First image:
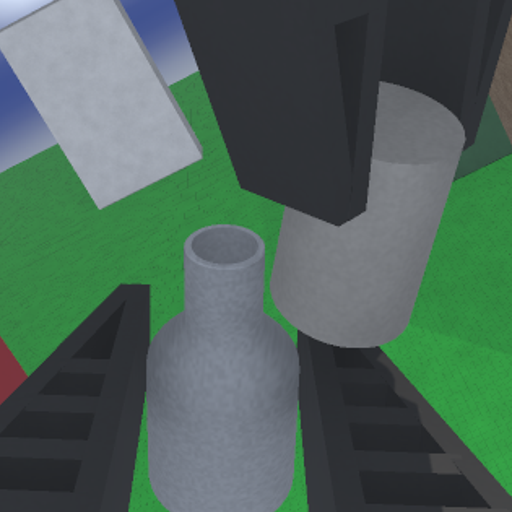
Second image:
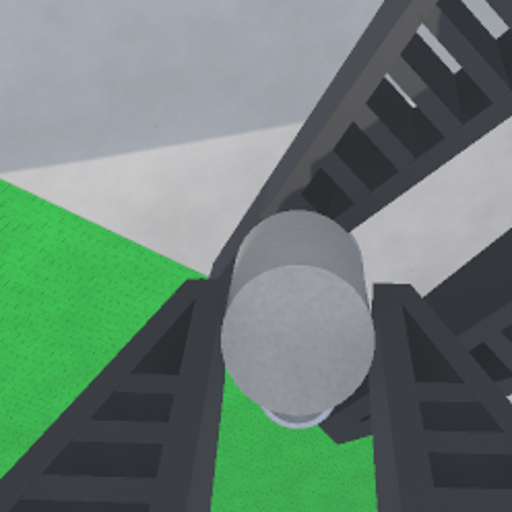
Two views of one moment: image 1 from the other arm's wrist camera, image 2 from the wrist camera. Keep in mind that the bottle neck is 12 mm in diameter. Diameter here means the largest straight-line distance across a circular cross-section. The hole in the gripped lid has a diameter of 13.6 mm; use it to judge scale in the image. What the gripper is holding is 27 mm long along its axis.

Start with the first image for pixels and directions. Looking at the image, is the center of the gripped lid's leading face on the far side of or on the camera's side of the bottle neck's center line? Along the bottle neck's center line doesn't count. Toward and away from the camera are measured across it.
Camera's side

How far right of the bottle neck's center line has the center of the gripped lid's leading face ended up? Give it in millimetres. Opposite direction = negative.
16.2

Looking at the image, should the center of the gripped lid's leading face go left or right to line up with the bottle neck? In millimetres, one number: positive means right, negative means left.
-16.2

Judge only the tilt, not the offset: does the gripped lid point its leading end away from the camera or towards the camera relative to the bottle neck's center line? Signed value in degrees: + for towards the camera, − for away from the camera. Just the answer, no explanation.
-6

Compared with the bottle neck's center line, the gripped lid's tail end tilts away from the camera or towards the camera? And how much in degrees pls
Towards, 6°

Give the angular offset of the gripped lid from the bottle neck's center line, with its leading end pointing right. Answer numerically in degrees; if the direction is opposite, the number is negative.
-7

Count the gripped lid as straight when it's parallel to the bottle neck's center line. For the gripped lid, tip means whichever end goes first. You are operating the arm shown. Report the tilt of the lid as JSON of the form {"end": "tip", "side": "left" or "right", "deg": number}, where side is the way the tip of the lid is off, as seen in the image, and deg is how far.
{"end": "tip", "side": "left", "deg": 7}
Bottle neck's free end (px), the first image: (224, 245)
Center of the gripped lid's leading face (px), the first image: (339, 296)
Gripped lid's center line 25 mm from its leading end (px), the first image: (380, 136)
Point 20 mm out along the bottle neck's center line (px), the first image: (226, 121)
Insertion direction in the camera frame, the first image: [-0.01, 0.92, 0.39]
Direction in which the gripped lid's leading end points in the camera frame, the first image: [-0.12, 0.87, 0.49]
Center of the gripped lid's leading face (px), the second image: (298, 272)
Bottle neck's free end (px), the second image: (297, 394)
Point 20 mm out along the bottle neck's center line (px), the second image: (295, 477)
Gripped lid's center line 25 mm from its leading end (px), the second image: (297, 333)
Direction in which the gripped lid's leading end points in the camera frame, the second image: [0.02, -0.08, 1.00]
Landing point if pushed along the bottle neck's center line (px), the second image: (298, 267)
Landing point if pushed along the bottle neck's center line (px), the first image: (338, 306)

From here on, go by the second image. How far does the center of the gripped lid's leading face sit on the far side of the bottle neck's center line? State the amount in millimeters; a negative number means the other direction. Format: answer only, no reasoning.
-20.7

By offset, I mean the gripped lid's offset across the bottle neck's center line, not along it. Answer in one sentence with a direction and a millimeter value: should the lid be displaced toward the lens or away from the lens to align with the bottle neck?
It should be displaced 20.7 mm away from the lens.
